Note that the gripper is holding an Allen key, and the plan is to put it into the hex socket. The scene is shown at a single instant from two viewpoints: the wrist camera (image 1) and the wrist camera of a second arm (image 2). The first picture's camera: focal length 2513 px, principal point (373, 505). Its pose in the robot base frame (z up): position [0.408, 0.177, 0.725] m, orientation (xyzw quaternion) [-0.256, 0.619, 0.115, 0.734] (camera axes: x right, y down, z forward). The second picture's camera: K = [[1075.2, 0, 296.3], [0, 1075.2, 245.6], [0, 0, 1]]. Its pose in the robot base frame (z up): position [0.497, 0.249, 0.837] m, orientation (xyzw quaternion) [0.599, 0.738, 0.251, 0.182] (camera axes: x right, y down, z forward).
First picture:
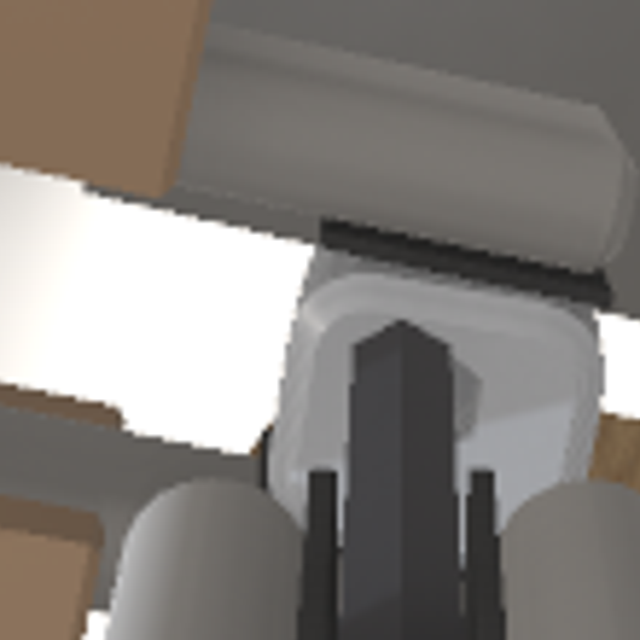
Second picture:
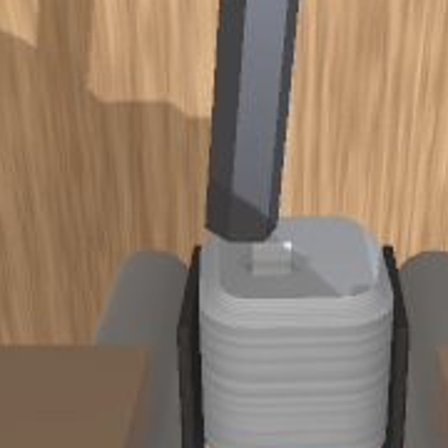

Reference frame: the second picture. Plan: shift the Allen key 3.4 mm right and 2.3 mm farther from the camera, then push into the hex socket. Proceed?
Not yet. Swing the Allen key's rear end 5° left and 3° closer to the camera, pivoting on its tip. Roll it 9° clockwise, as seen from its rear end. Then make that move, and slide it straight in.
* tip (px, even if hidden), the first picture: (401, 369)
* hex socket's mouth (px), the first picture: (426, 400)
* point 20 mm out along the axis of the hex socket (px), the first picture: (420, 491)
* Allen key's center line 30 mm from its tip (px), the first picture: (401, 557)
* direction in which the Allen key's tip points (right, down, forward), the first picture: [0.01, -0.42, 0.91]
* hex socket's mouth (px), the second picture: (272, 259)
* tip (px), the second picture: (241, 230)
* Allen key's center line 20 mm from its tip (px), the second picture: (255, 48)
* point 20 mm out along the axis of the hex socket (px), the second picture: (272, 88)
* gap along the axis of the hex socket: 4.8 mm
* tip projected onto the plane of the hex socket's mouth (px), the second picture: (241, 269)
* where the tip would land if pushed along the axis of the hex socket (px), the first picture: (403, 350)
